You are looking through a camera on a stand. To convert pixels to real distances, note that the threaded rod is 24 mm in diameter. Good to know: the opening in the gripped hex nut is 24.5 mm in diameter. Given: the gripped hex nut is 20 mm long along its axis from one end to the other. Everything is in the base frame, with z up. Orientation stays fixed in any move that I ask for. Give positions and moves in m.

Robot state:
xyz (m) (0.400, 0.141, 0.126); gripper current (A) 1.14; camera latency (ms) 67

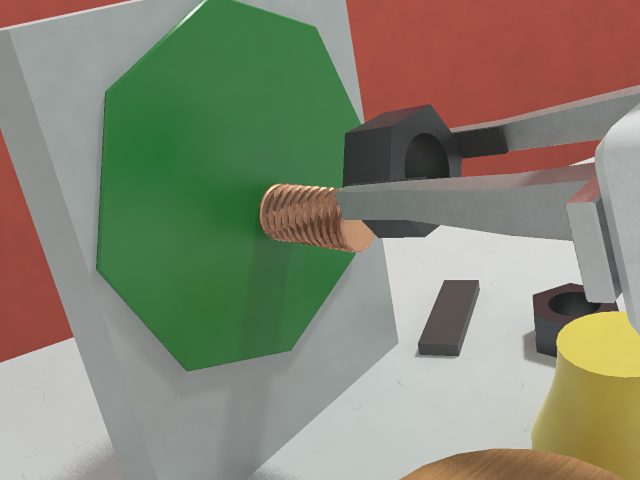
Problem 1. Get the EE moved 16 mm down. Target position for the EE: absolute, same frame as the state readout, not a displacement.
(0.400, 0.141, 0.110)
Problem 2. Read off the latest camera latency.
67 ms
